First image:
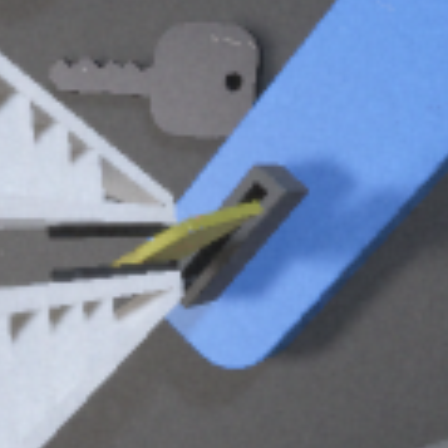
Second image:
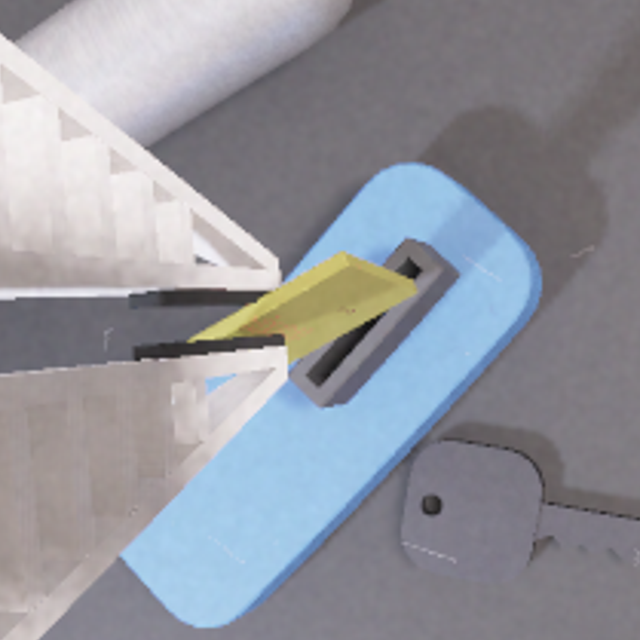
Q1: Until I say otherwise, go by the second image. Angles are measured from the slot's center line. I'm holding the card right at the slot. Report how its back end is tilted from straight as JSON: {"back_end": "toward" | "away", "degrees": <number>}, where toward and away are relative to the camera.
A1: {"back_end": "away", "degrees": 2}

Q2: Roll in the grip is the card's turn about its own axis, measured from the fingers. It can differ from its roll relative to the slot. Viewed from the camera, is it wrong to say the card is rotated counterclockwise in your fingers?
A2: No

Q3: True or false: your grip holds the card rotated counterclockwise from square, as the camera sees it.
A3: True

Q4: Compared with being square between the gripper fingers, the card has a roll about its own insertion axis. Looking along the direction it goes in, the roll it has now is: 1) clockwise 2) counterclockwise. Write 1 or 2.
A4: 2

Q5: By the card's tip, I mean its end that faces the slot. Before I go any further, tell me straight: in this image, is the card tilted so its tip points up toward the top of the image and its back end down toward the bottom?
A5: No

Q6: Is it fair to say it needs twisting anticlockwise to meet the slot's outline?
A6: Yes

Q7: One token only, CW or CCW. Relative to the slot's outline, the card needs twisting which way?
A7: CCW

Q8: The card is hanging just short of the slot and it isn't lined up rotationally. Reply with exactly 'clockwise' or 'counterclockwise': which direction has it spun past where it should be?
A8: clockwise
